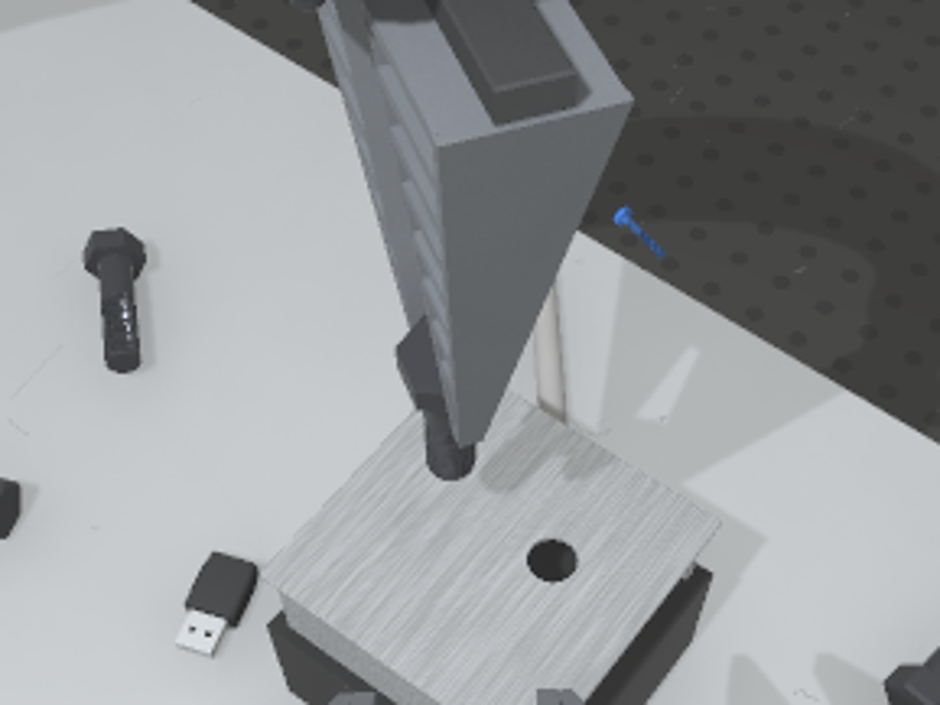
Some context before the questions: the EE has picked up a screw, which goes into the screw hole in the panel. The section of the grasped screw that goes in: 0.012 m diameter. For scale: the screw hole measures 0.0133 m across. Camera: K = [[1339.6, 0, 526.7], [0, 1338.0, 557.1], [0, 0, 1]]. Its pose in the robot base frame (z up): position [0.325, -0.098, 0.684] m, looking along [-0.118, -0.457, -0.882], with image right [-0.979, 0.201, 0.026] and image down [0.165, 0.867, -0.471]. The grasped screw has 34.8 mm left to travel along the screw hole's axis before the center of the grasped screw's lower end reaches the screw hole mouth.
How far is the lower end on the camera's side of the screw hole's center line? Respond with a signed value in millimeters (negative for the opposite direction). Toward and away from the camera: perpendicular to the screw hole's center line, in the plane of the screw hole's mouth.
-7.8
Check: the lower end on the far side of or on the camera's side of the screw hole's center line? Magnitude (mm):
far side, 7.8 mm
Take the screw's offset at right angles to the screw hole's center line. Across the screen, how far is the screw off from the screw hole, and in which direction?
25.6 mm to the left
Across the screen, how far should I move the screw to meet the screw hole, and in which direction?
25.6 mm to the right
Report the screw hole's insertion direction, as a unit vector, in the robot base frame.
[0.00, 0.00, -1.00]
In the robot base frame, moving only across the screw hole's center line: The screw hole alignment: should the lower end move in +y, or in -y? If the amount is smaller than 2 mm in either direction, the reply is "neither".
+y
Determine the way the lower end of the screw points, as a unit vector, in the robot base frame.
[-0.01, -0.14, -0.99]
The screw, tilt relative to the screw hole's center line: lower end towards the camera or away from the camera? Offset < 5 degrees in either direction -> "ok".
away
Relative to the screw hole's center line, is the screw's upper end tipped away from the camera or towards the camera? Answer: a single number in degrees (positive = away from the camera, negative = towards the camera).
-8
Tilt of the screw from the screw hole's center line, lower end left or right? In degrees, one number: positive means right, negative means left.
-1
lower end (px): [451, 459]
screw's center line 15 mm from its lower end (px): [450, 432]
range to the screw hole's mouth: 34.6 cm
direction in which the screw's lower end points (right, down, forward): [-0.04, 0.34, 0.94]
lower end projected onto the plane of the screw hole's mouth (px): [454, 531]
